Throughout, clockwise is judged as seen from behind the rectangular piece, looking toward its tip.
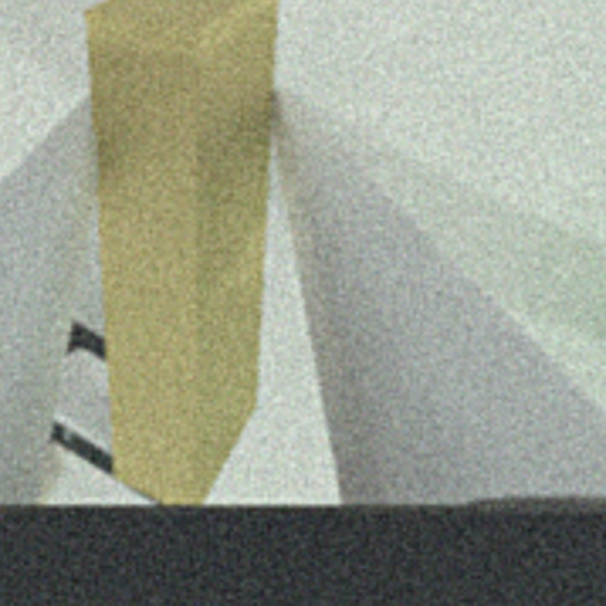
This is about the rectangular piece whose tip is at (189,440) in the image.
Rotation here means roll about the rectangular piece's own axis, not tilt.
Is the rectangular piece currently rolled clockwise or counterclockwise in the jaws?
Clockwise
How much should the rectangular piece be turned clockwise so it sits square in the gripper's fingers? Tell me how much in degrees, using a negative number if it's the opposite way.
-28
